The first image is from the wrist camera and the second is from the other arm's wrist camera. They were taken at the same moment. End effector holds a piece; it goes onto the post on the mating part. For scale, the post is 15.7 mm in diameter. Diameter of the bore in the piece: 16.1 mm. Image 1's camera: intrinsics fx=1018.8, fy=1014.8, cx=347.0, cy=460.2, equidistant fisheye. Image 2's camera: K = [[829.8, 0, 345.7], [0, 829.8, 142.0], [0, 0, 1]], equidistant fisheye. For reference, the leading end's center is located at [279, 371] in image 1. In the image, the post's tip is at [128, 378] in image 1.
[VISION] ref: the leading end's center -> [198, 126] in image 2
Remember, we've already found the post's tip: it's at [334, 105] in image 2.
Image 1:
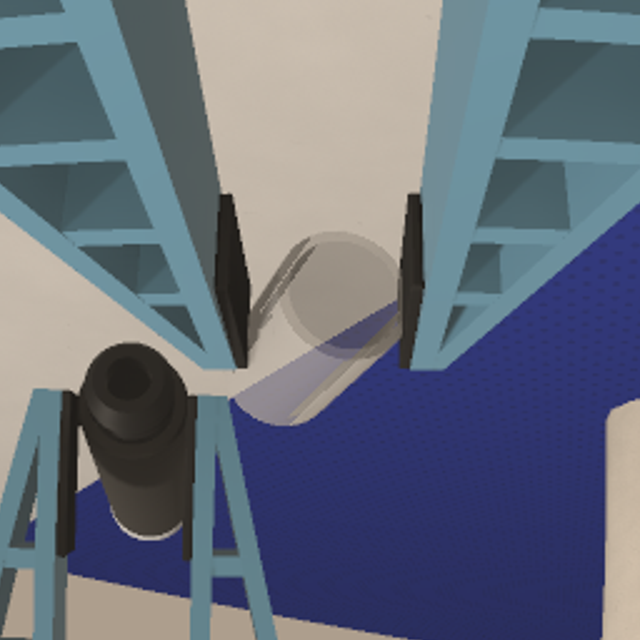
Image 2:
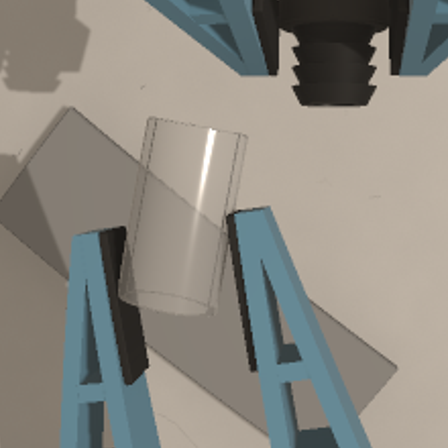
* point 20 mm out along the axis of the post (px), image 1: [120, 334]
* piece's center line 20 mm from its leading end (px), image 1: [315, 329]
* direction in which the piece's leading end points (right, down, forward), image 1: [-0.33, 0.23, 0.92]
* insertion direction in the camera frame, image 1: [-0.15, 0.25, 0.96]
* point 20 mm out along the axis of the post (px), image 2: [334, 214]
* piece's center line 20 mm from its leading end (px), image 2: [179, 231]
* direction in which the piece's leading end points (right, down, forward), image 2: [0.18, -0.98, 0.03]
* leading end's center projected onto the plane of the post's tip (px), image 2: [198, 106]
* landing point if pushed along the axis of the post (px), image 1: [277, 378]
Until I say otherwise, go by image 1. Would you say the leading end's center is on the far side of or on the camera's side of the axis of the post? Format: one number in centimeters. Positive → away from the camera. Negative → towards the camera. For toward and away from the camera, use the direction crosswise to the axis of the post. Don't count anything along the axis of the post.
0.1
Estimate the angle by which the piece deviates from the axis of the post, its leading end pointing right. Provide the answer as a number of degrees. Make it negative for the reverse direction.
-11
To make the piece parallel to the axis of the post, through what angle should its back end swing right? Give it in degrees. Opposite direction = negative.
-11
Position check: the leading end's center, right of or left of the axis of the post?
right
